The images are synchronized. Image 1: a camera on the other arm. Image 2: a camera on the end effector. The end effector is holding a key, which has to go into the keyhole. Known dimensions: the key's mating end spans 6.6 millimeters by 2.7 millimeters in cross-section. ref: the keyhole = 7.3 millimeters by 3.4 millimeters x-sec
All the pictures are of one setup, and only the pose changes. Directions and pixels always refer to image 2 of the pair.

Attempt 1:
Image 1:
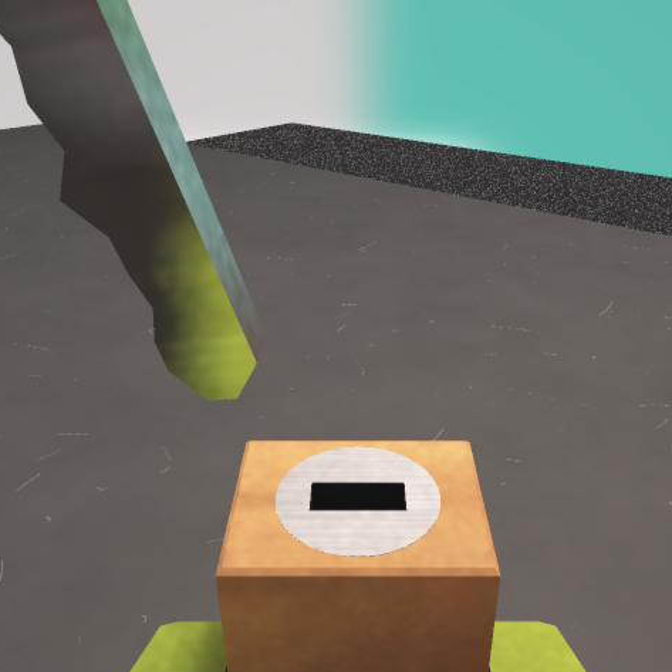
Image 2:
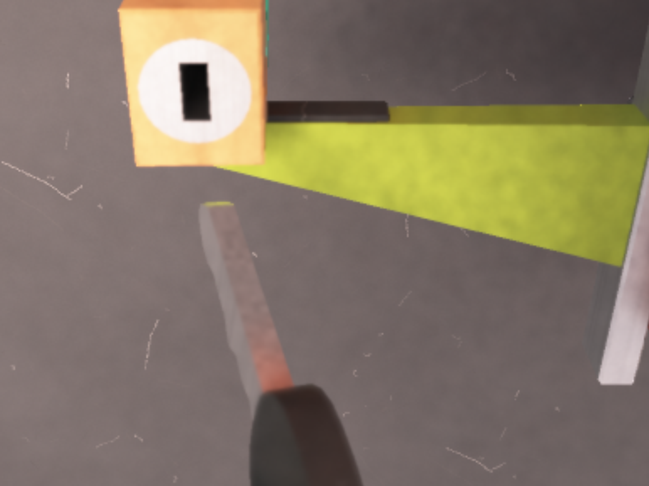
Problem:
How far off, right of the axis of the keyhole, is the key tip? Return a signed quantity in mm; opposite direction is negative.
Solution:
3.9

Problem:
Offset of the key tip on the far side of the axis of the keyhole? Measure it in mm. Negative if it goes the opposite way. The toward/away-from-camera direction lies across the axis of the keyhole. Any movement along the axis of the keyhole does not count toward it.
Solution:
8.0

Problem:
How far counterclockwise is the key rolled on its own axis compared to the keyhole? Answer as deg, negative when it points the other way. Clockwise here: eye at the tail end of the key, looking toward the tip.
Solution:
-7

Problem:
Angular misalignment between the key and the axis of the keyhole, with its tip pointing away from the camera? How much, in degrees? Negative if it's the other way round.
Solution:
-9

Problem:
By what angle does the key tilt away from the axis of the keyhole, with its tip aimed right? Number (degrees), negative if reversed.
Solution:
-17

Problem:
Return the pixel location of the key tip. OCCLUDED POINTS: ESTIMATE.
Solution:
(212, 209)

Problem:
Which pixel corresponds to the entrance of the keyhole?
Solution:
(195, 92)

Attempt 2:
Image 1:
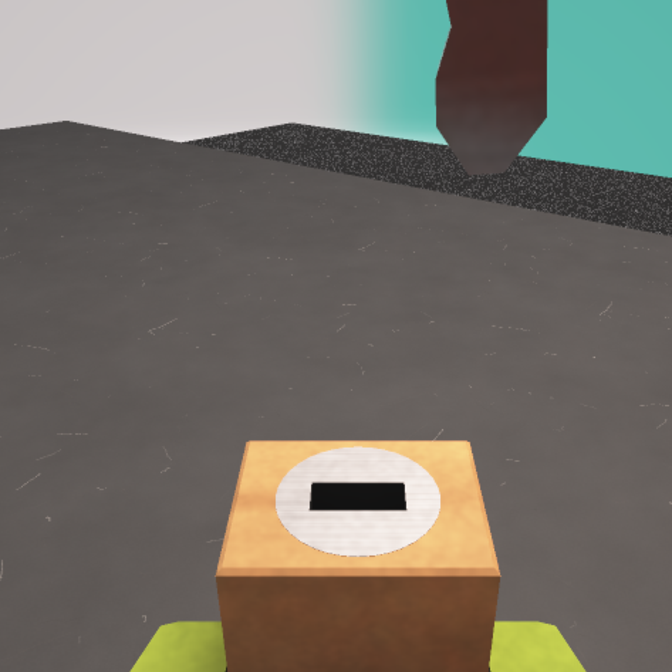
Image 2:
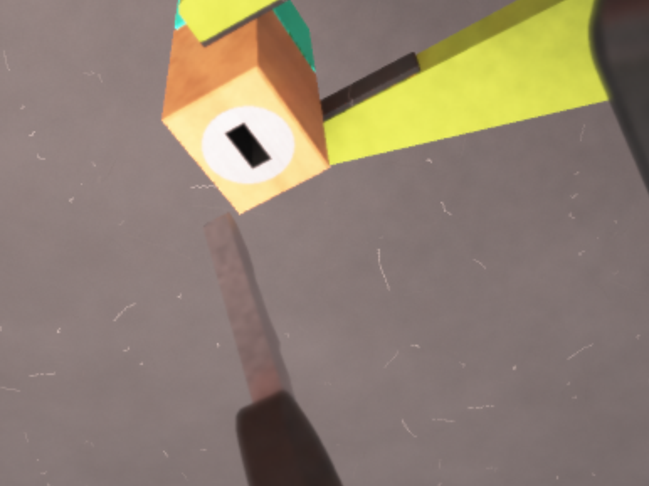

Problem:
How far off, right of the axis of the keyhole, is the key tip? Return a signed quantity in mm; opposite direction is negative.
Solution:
-3.2

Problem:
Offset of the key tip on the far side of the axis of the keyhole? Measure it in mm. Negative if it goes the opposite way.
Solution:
-6.9

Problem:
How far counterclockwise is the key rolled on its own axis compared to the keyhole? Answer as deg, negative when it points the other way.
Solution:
-10

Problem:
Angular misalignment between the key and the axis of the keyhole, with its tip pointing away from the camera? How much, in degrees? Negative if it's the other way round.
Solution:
-2

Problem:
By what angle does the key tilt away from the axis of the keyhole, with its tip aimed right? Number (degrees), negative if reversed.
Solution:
-12

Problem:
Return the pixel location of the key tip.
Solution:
(221, 223)

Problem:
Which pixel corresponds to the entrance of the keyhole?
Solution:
(248, 146)
